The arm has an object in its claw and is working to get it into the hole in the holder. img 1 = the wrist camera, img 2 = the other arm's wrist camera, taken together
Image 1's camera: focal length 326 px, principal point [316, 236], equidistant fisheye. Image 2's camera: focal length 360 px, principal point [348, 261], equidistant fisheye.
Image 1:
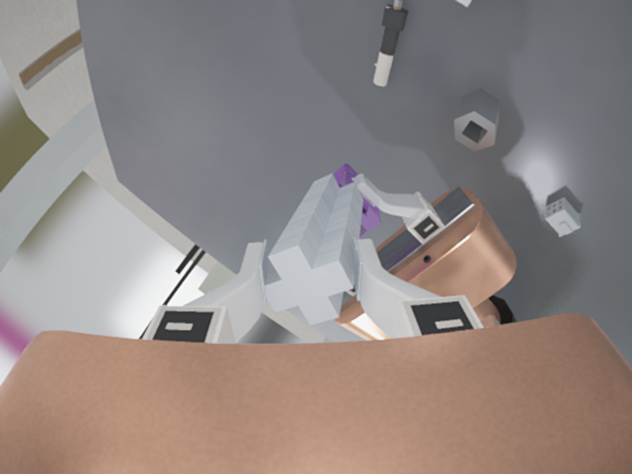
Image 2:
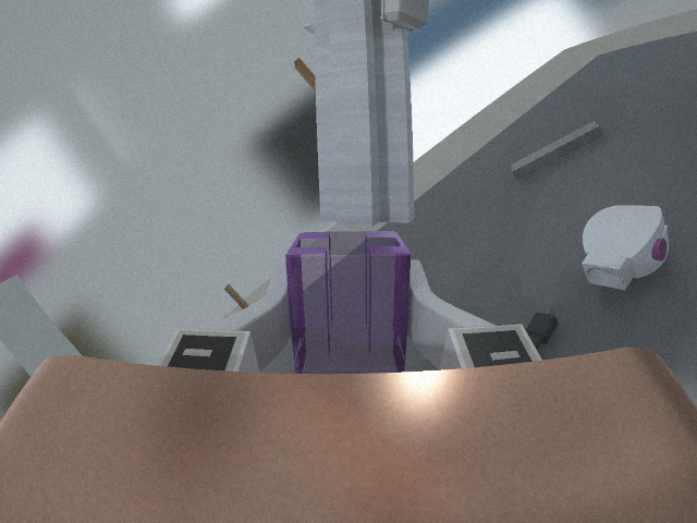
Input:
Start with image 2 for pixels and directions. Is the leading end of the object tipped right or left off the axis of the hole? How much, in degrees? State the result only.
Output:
right, 1.3°

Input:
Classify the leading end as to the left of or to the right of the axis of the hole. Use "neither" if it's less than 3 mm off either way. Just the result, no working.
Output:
right

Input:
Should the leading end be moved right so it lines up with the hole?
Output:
no

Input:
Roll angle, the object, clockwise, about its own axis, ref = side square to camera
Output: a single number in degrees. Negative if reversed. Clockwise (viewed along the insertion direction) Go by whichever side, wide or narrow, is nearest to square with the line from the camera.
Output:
15.9

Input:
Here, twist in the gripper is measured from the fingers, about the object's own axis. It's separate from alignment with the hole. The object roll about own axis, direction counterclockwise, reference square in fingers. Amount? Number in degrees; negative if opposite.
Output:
25.7

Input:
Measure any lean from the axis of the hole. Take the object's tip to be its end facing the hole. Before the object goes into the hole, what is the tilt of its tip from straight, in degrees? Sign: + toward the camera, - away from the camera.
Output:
+1.7°

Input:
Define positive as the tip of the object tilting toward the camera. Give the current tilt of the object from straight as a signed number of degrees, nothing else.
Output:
1.7

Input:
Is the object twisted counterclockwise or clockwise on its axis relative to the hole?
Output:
clockwise

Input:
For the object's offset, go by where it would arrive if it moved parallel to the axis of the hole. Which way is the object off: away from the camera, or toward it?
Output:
away

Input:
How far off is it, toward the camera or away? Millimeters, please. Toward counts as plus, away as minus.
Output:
-11 mm
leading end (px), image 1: [335, 200]
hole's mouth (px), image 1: [341, 219]
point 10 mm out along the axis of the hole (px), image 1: [340, 227]
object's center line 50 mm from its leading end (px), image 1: [319, 245]
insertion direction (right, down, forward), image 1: [0.13, -0.44, 0.89]
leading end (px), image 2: [367, 219]
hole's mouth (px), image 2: [347, 242]
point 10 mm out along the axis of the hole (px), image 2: [347, 205]
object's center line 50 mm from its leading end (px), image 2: [362, 57]
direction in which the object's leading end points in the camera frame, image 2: [0.04, 0.97, 0.24]
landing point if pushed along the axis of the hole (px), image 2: [367, 233]
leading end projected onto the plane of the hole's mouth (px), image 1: [335, 197]
